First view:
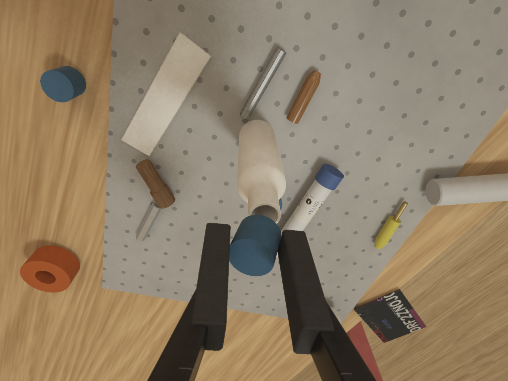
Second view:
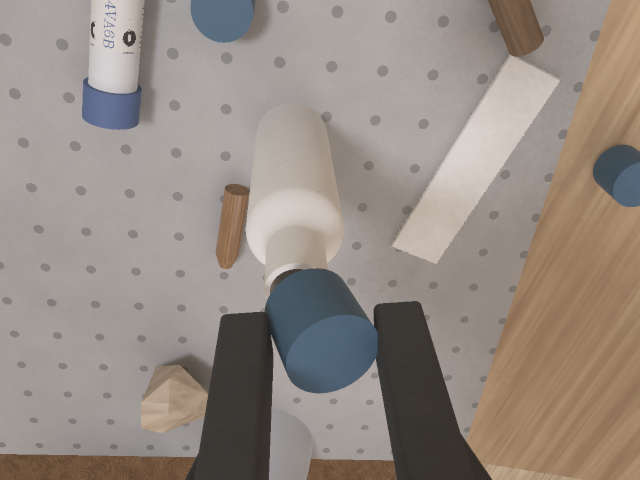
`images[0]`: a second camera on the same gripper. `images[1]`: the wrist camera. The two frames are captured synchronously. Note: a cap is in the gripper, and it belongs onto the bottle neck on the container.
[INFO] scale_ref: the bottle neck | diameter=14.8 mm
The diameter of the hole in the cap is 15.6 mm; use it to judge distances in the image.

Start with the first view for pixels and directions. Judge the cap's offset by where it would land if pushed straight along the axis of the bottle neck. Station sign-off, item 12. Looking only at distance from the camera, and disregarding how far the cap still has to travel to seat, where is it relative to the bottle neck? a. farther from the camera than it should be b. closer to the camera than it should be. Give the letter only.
a

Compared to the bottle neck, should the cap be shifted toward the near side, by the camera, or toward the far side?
Toward the near side, 1.9 mm.

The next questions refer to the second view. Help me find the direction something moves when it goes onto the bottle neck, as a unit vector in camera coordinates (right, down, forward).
[-0.06, -0.51, 0.86]

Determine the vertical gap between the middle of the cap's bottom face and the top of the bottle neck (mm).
8.4

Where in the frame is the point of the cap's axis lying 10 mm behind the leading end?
[322, 334]

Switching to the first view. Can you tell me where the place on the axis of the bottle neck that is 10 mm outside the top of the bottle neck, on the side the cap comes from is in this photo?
[266, 230]

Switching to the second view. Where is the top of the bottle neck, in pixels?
[297, 291]

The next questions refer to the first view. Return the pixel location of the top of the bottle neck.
[264, 216]

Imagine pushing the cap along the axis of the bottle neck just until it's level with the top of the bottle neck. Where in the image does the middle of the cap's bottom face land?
[259, 220]

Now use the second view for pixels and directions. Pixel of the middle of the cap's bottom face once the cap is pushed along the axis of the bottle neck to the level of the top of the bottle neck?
[305, 281]

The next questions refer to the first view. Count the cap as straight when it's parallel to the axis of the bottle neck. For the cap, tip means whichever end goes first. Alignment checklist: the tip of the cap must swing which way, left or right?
left

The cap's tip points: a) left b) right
b

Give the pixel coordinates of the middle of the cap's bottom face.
[259, 232]

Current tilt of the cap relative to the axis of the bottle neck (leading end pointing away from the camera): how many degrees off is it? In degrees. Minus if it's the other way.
4

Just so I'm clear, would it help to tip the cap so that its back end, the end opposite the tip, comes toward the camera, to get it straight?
No

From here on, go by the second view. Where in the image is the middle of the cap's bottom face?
[307, 305]

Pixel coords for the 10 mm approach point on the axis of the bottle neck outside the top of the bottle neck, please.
[298, 319]
